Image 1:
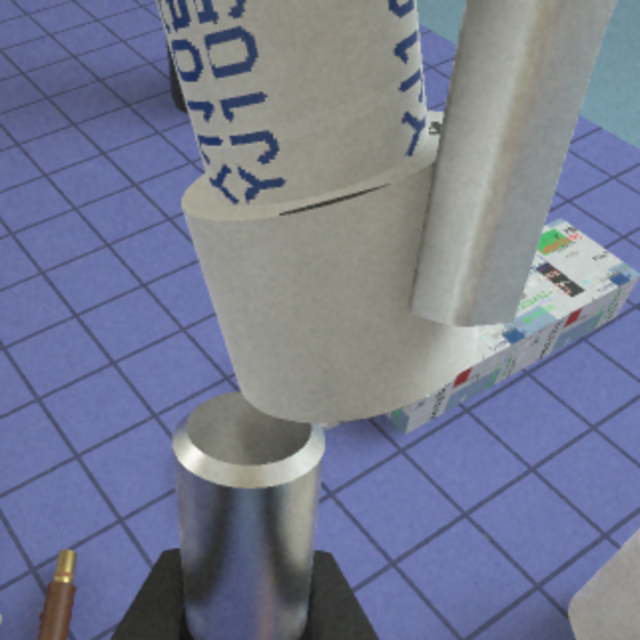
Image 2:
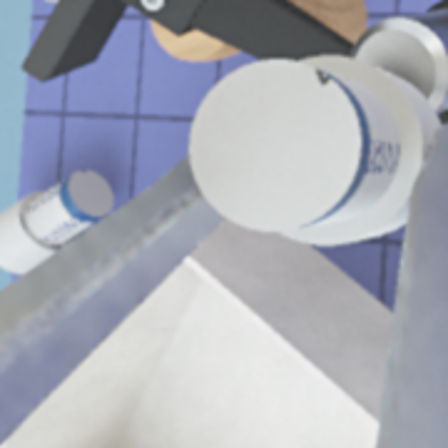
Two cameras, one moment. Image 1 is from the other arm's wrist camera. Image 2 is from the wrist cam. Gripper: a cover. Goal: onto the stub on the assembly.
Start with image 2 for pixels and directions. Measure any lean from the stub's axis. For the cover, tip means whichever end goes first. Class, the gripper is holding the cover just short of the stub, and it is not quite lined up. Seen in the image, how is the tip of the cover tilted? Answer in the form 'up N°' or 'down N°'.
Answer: down 7°

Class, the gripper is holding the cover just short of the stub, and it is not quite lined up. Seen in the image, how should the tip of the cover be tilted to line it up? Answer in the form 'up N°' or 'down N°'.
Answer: up 7°

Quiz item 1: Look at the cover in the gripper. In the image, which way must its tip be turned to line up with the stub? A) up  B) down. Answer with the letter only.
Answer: A

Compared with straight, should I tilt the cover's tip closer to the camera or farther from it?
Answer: Closer to the camera.

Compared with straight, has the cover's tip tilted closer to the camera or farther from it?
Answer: Farther from the camera.

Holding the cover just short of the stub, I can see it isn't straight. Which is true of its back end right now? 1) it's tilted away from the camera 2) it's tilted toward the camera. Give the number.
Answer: 2

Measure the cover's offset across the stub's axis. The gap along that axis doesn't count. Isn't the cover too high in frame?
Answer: No

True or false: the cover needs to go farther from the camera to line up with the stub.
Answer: False

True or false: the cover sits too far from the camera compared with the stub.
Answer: True

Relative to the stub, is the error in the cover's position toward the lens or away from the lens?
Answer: Away from the lens
